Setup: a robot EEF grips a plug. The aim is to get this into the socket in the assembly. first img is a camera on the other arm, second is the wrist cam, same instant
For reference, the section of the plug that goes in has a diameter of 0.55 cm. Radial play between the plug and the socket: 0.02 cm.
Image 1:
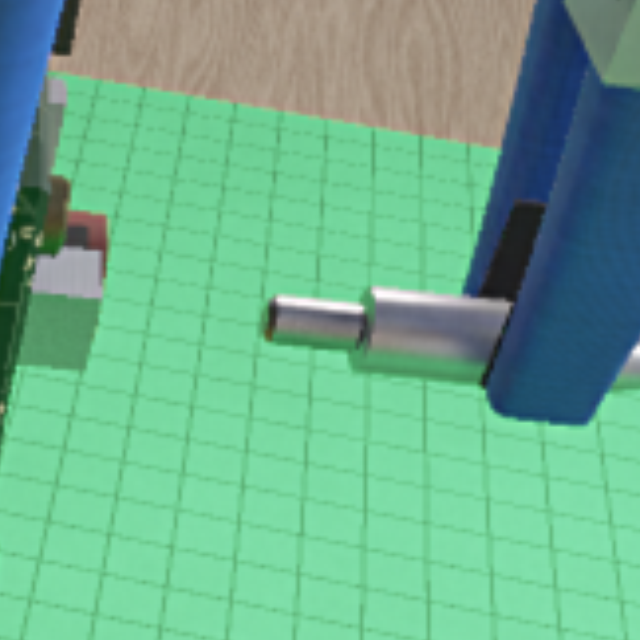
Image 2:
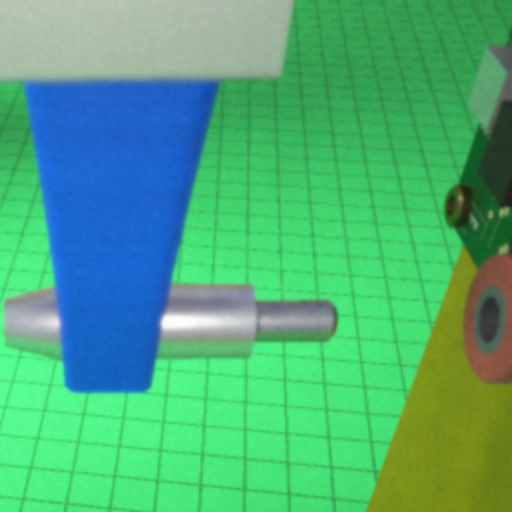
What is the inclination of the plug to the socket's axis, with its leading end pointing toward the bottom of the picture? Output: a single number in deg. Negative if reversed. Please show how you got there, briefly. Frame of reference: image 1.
Leading end at [264, 318]
30 mm back along its center line: [530, 348]
If it were straight, that would be at [530, 348]
The difference has a component of 0.0 px toward the bottom of the picture
At about 9.13 px/mm, that's 0.0 / 9.13 = 0.0 mm
Its rear end leans asin(0.0 / 30) = 0° that way
Final answer: 0
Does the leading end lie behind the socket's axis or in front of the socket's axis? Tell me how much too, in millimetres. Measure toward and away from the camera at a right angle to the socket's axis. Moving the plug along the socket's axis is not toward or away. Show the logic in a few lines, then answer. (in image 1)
Image 1: leading end at [264, 318], socket at [95, 287]
Image 2: leading end at [333, 320], socket at [489, 319]
Let g be the gap along the axis, d the offset away from image 1's camera, and s the offset downward in image 1
s ≈ 1.3 mm
In image 1 it looks 19.3 mm out along the axis: 0.99 g - 0.12 d = 19.3
In image 2 it looks 0.0 mm across the axis (down is positive): 0.93 d + 0.37 s = 0.0
Solving: g = 19.4 mm, d = -0.5 mm
Final answer: in front, 0.5 mm
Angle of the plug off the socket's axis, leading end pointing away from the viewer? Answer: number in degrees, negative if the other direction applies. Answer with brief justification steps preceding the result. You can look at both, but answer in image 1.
Leading end at [264, 318]
30 mm back along its center line: [530, 348]
If it were straight, that would be at [530, 348]
The difference has a component of 0.0 px toward the viewer
At about 3.12 px/mm, that's 0.0 / 3.12 = 0.0 mm
Its rear end leans asin(0.0 / 30) = 0° that way
Final answer: 0
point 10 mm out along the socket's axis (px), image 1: [183, 297]
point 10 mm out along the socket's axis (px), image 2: [410, 320]
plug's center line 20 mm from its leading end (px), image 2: [179, 321]
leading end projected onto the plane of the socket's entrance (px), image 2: [484, 319]
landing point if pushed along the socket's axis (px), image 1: [94, 299]
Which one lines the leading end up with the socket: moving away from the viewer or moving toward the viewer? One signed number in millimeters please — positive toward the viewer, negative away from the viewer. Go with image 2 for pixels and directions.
1.4
